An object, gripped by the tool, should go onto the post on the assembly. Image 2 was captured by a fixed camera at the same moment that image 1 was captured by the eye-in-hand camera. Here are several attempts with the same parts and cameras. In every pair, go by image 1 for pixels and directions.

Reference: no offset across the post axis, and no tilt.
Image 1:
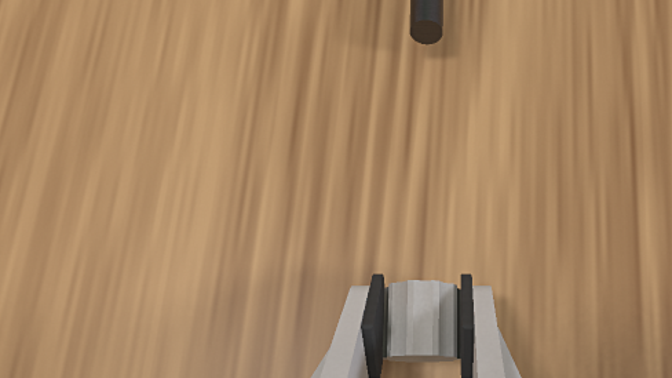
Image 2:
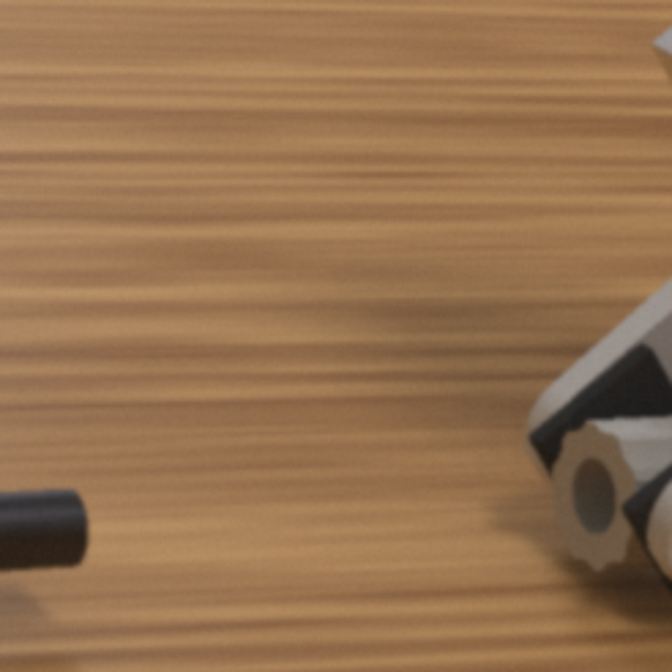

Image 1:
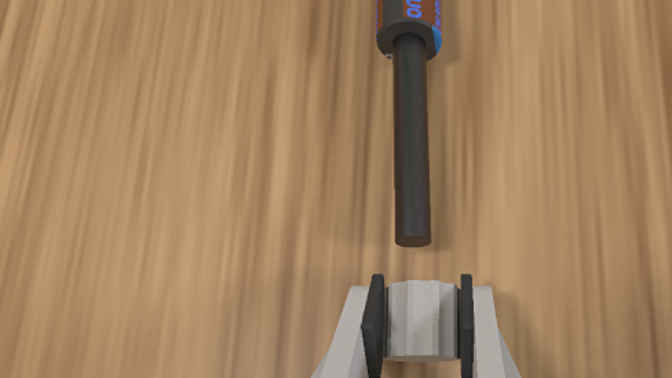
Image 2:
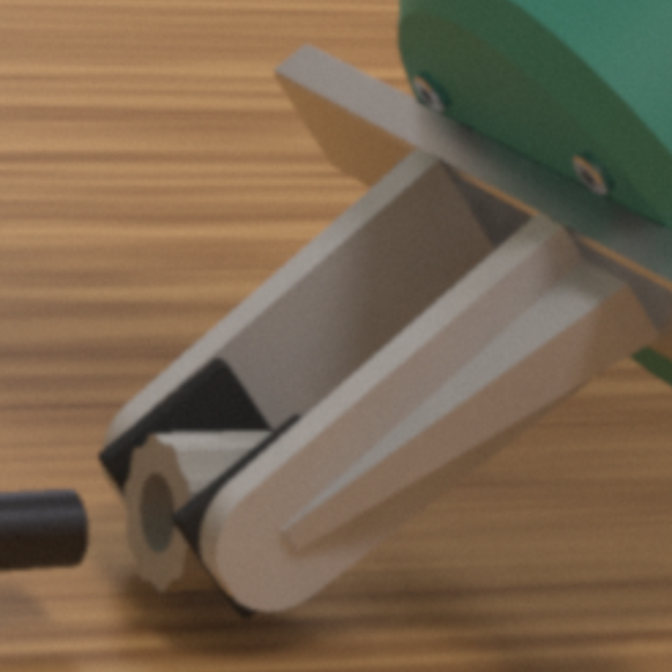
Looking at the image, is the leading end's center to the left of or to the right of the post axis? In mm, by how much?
1.9 mm right
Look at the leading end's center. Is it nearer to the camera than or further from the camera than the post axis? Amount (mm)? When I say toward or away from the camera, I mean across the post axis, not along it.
0.5 mm nearer
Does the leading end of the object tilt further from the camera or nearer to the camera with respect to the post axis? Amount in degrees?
1° nearer
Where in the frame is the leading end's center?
[422, 289]

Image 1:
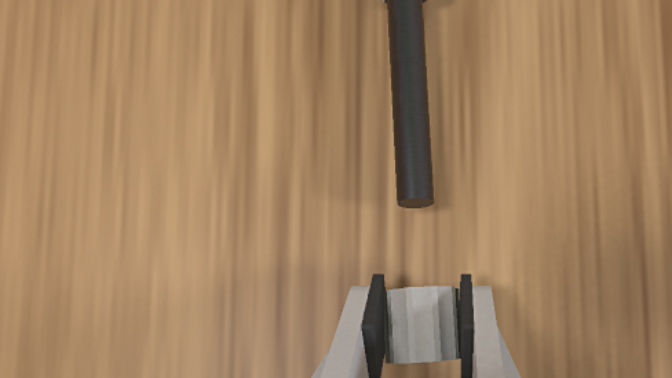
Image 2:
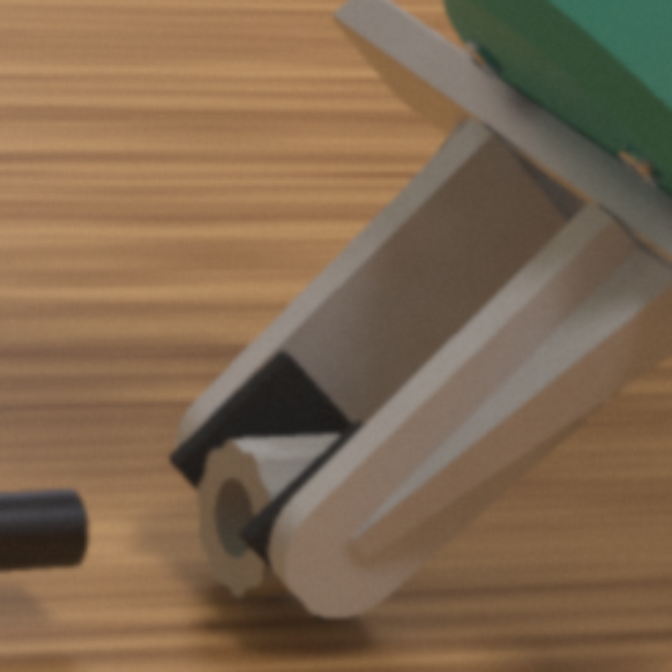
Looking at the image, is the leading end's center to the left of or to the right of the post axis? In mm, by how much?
0.0 mm
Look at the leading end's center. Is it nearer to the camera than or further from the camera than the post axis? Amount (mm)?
0.0 mm
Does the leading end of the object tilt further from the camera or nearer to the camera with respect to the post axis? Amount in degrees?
0°
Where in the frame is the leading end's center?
[420, 290]

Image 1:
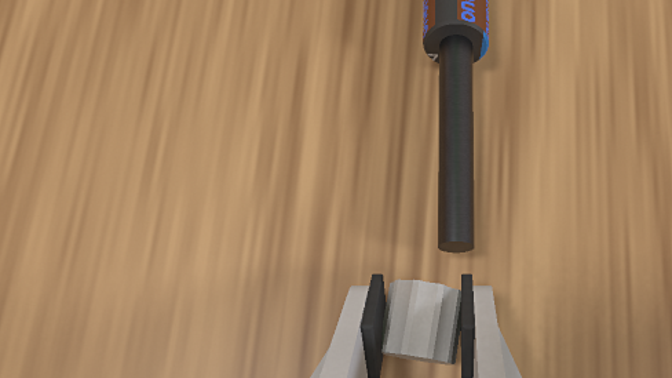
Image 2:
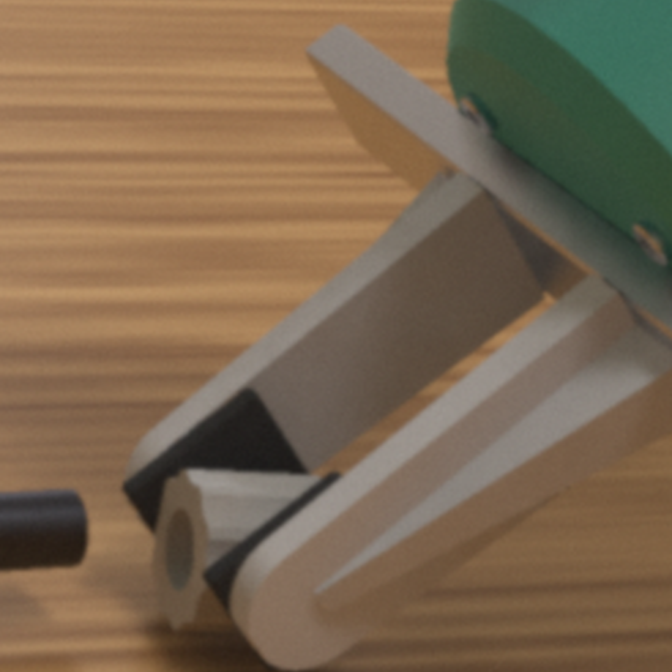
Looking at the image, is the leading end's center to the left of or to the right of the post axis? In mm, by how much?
6.2 mm left
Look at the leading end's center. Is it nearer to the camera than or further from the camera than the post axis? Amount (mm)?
0.0 mm
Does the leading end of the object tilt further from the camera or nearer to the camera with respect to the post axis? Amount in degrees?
2° nearer
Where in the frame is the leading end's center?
[428, 289]
